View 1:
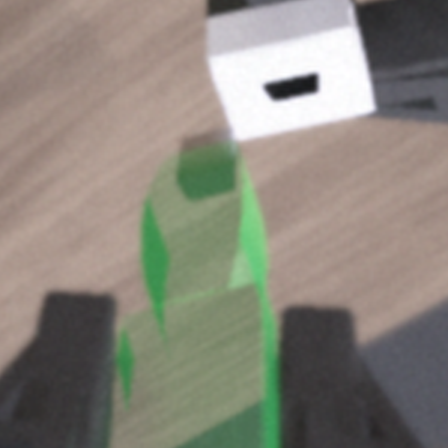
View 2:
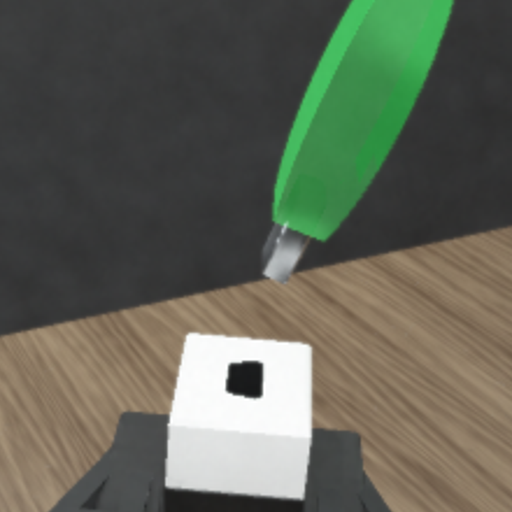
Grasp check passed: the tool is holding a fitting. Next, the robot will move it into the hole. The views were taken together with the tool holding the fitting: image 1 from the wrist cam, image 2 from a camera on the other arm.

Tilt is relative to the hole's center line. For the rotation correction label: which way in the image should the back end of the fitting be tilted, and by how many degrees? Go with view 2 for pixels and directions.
Left, 18°

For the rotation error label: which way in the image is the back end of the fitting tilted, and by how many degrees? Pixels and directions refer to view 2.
Right, 18°

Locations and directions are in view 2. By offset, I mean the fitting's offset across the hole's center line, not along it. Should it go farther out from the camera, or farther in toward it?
Farther in toward the camera, 8 mm.

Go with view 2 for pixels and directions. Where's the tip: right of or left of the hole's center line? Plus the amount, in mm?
right, 2 mm

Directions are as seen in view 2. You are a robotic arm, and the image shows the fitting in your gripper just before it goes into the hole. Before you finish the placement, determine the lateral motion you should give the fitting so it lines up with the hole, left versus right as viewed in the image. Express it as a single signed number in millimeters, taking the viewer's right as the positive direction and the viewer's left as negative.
-2 mm

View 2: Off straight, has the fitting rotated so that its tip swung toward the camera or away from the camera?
Away from the camera

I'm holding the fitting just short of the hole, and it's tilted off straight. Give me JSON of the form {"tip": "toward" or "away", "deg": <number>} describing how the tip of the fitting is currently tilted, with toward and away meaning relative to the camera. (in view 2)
{"tip": "away", "deg": 2}
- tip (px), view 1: (211, 142)
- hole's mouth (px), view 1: (293, 87)
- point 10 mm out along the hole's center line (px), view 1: (300, 160)
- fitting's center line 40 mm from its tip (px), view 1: (193, 407)
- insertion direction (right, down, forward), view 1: [-0.06, -0.64, 0.77]
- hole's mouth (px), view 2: (245, 378)
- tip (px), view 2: (273, 266)
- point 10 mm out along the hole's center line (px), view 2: (254, 274)
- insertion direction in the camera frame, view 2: [-0.09, 0.91, 0.40]
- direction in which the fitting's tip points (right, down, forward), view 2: [-0.40, 0.82, 0.40]
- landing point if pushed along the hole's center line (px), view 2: (267, 333)
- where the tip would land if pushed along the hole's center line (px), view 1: (209, 93)
